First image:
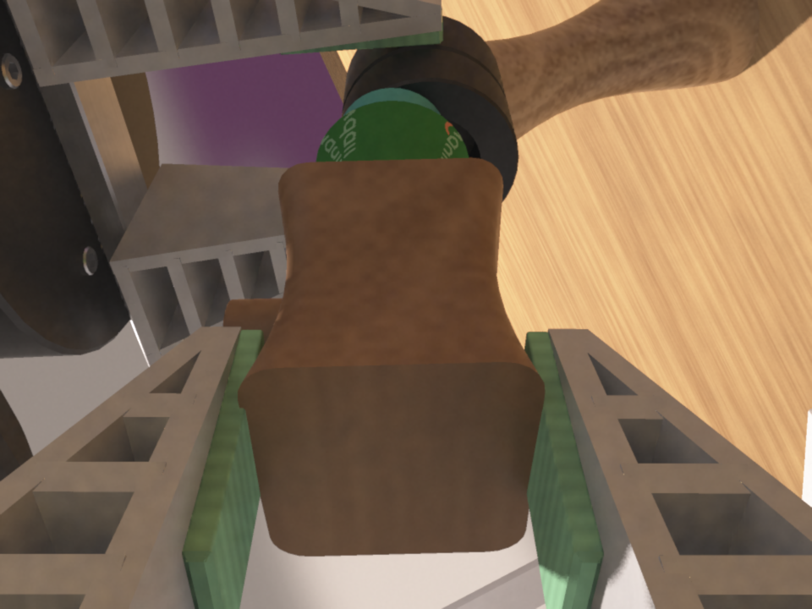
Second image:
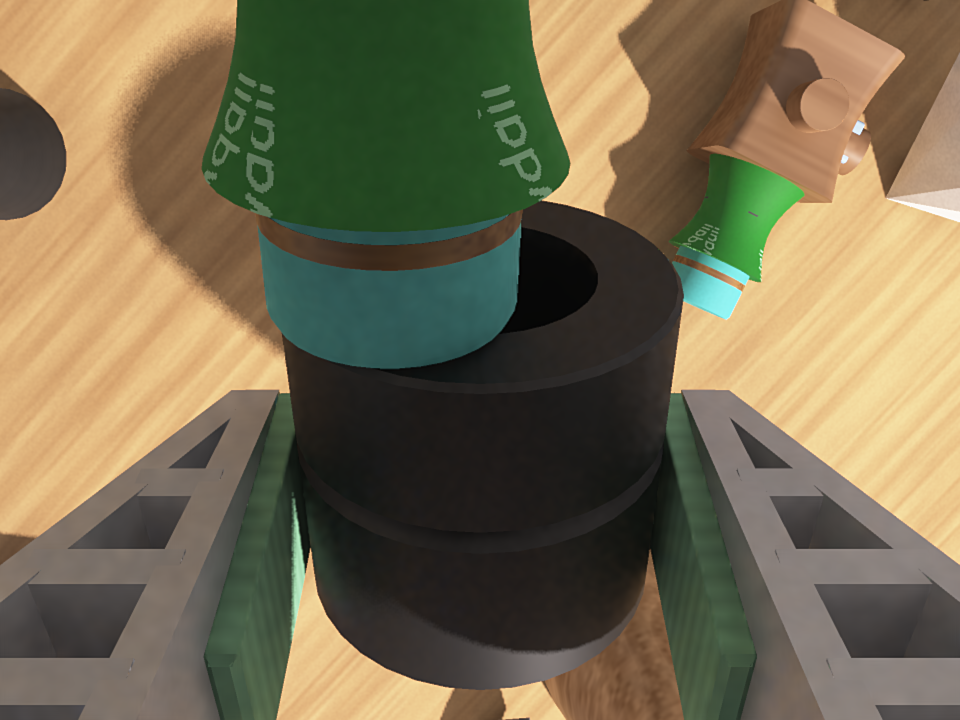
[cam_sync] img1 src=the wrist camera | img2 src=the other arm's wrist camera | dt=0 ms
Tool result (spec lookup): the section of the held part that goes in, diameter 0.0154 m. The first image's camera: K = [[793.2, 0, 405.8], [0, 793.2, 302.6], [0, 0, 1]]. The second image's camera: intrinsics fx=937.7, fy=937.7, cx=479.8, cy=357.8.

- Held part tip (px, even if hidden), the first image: (392, 135)
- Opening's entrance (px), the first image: (427, 165)
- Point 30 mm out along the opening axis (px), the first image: (436, 290)
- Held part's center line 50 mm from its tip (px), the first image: (394, 391)
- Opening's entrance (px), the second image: (480, 273)
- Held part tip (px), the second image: (393, 304)
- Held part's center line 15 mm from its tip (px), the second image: (386, 61)
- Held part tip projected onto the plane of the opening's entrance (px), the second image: (393, 308)
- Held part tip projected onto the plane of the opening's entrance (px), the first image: (392, 134)

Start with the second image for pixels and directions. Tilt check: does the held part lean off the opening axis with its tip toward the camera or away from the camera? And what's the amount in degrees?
0°

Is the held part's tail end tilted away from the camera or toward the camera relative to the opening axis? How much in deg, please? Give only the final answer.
0°

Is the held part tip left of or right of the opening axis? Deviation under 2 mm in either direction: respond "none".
Left

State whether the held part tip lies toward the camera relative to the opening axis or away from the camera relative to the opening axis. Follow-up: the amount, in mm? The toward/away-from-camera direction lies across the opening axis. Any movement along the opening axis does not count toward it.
Toward, 4.5 mm

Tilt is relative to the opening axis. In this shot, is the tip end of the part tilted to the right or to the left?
It's tilted to the left.

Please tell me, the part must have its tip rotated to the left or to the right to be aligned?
To the right.
